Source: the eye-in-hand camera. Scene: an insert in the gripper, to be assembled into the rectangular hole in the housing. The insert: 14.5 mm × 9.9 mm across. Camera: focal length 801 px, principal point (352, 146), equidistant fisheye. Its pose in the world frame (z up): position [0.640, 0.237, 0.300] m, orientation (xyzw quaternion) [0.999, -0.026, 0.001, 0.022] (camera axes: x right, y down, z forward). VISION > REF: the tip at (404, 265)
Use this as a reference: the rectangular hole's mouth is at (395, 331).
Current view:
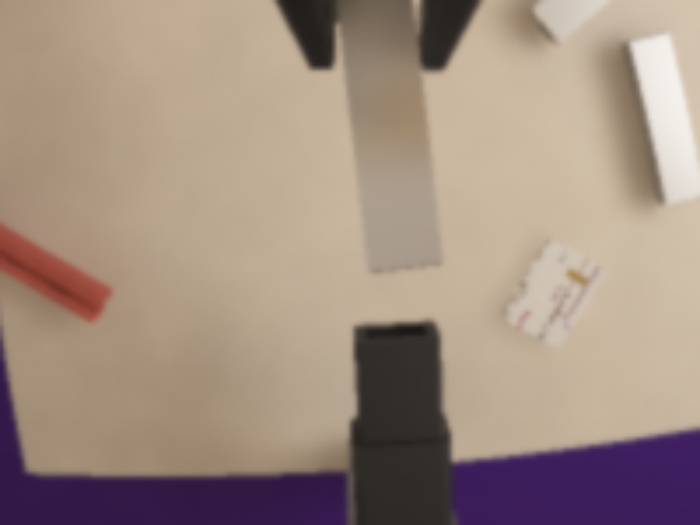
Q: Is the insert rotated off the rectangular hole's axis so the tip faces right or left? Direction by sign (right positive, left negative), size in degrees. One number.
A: 4

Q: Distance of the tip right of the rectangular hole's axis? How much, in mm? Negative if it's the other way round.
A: 2.7

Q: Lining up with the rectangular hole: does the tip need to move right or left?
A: left

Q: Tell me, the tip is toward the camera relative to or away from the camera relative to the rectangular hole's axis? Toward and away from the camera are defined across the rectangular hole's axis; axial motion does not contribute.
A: toward

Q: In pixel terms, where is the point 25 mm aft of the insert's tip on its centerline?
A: (390, 138)

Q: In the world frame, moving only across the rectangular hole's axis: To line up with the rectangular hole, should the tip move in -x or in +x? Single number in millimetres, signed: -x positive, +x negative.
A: 0.7

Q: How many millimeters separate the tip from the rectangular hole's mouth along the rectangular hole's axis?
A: 24.5 mm

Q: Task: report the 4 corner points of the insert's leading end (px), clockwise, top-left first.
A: (371, 264), (436, 257), (439, 265), (371, 273)

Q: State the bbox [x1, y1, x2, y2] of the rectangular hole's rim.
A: [364, 324, 427, 339]

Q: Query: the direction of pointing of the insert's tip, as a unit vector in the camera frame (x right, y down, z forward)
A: [0.12, 0.99, 0.04]

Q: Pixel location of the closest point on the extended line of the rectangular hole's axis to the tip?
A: (391, 235)

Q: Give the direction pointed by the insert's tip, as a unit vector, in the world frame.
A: [0.06, -1.00, 0.00]

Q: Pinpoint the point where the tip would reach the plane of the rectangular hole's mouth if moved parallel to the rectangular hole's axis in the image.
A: (409, 382)

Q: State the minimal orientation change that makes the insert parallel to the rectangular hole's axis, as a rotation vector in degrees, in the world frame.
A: [0, 0, -4]
